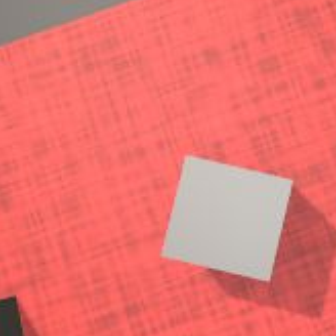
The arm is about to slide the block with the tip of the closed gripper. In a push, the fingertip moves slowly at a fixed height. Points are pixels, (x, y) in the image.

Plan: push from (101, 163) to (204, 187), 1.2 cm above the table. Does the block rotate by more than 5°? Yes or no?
Yes
